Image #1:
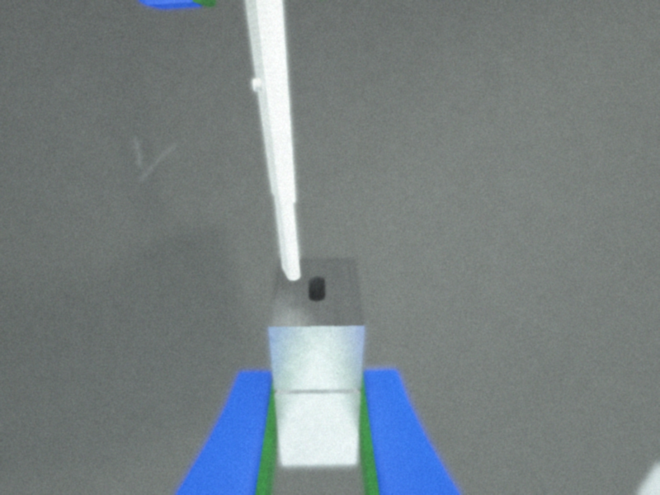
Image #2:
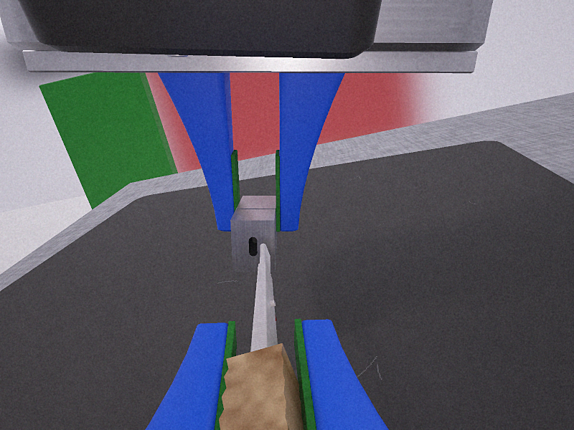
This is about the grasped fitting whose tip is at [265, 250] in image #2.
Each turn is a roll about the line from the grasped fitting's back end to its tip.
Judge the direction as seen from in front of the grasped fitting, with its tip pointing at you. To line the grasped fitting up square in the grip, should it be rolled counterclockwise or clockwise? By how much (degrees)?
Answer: 17° counterclockwise
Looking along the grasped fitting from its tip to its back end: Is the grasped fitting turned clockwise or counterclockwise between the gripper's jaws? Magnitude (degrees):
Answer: 17° clockwise
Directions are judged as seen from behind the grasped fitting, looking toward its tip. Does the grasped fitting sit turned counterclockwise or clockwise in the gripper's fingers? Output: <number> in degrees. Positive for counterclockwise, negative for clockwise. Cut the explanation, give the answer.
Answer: 17
